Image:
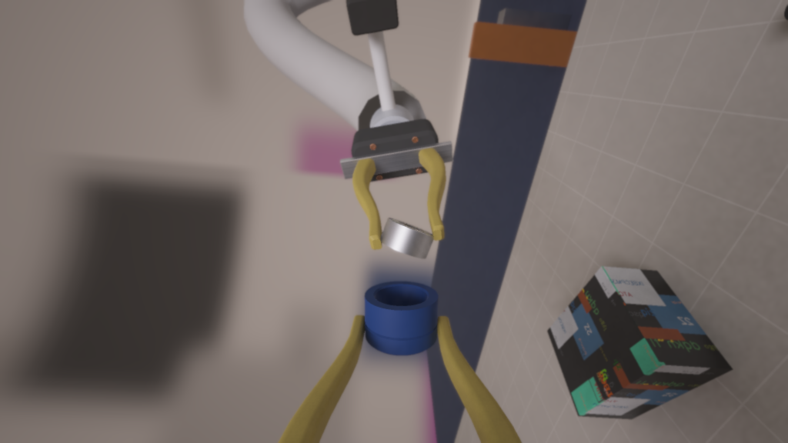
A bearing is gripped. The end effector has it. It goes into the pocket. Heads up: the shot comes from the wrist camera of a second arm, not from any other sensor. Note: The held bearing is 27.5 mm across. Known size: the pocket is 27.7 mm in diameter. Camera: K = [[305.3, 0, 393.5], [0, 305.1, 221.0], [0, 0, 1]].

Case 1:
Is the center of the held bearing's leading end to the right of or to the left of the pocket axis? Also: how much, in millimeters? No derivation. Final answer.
right, 0.7 mm

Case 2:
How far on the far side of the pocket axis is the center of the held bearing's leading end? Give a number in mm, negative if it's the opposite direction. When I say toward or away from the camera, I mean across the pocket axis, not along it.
9.0

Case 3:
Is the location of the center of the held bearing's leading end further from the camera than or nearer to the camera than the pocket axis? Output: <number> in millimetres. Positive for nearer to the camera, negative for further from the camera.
-9.0

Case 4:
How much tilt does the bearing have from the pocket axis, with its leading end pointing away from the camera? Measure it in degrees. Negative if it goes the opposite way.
-5

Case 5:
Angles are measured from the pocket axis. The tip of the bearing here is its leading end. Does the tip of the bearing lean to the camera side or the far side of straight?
It leans to the camera side, by 5°.

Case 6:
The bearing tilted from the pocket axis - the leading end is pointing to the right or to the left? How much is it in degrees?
left, 21 degrees

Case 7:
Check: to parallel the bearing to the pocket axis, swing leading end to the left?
no
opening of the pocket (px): (401, 294)
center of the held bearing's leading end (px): (402, 248)
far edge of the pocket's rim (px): (401, 284)
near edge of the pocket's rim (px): (401, 305)
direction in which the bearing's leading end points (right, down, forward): [-0.36, 0.93, 0.08]
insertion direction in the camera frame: [0.00, 0.99, 0.16]
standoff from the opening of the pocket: 22.4 mm
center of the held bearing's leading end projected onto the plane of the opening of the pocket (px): (402, 287)
